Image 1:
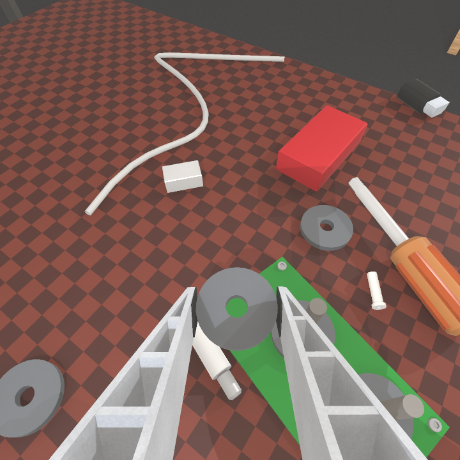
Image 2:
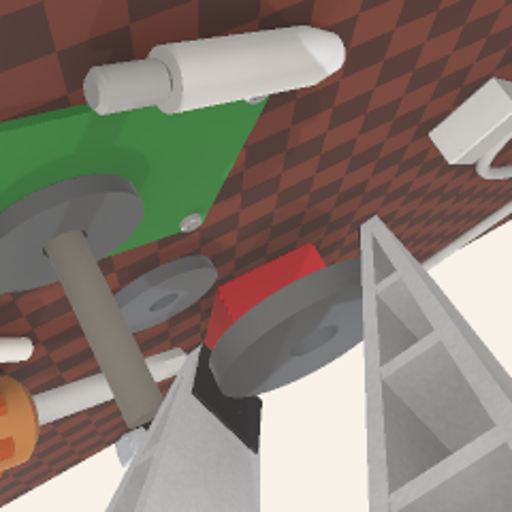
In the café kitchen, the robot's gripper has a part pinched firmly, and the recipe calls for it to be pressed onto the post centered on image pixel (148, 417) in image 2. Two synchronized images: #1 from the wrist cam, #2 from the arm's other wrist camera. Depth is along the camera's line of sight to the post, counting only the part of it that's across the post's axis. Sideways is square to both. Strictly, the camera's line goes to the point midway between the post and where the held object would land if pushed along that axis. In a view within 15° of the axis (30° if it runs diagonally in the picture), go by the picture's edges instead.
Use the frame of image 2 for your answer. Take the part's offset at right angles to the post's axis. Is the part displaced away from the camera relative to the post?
No
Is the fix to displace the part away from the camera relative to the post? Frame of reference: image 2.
Yes
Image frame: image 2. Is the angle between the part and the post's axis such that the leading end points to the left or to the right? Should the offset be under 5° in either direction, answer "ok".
ok
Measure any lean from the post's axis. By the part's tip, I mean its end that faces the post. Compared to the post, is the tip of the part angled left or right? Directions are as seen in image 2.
Right.
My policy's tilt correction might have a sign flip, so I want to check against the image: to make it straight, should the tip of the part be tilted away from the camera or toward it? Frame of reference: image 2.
The tip should be tilted toward the camera.
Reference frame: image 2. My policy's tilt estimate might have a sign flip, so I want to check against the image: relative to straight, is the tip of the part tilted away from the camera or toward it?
The tip is tilted away from the camera.
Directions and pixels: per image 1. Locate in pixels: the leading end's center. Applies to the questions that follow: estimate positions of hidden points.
(236,308)
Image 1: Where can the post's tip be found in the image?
(318,306)
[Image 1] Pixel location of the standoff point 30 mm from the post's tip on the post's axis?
(334,280)
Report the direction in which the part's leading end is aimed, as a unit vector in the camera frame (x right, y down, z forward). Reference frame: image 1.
[0.02, 0.44, 0.90]
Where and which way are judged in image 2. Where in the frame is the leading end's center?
(301,317)
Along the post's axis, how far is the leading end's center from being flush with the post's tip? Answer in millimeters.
2.4 mm
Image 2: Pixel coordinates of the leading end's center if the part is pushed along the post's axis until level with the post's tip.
(295,306)
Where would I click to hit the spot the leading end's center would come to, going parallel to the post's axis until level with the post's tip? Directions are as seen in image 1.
(236,310)
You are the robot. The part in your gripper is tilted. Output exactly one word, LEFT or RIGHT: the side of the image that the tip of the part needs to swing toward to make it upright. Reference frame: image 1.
RIGHT
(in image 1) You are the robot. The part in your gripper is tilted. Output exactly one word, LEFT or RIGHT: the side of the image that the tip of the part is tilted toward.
LEFT
